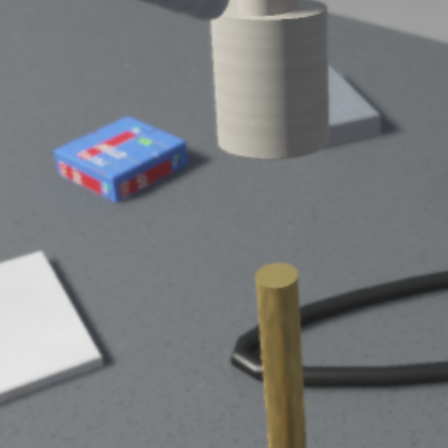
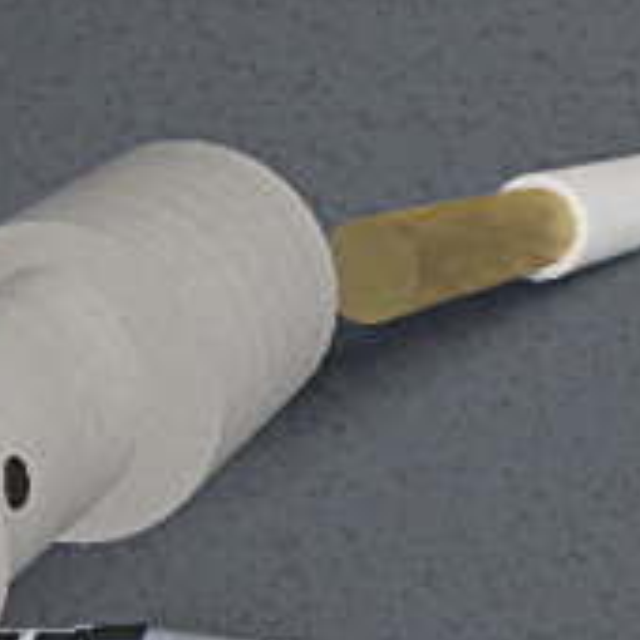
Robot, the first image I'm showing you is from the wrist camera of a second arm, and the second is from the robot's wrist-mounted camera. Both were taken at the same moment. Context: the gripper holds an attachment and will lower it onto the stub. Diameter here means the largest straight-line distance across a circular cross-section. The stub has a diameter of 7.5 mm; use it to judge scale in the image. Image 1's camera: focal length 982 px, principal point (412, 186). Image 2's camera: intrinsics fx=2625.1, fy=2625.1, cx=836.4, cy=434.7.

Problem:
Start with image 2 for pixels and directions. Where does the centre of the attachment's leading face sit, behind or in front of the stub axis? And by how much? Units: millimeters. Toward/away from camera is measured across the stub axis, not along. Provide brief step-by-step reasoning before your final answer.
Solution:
Image 2: leading end at (195, 283), stub at (368, 271)
Image 1: leading end at (274, 141), stub at (276, 275)
Let g be the gap along the axis, d the offset away from image 2's camera, and s the offset downward in image 2
s ≈ -1.9 mm
In image 2 it looks 10.1 mm out along the axis: 0.32 g + 0.95 d + 0.01 s = 10.1
In image 1 it looks 21.4 mm out along the axis: 0.8 g - 0.07 d + 0.59 s = 21.4
Solving: g = 28.3 mm, d = 1.1 mm
Answer: 1.1 mm behind

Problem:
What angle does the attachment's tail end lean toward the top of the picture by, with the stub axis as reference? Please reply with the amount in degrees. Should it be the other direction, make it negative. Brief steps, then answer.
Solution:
Leading end at (195, 283)
20 mm back along its center line: (71, 376)
If it were straight, that would be at (54, 315)
The difference has a component of 63.8 px toward the bottom of the picture
At about 18.91 px/mm, that's 63.8 / 18.91 = 3.4 mm
Its tail end leans asin(3.4 / 20) = 10° that way, so its leading end points toward the top of the picture
Answer: -10
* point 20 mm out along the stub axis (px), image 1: (270, 178)
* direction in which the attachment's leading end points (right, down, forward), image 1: [-0.02, 0.93, 0.37]
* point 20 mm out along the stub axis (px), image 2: (270, 296)
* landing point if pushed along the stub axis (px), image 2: (344, 249)
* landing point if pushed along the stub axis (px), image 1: (283, 281)

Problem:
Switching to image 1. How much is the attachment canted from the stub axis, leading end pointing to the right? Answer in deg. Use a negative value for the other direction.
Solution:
-1
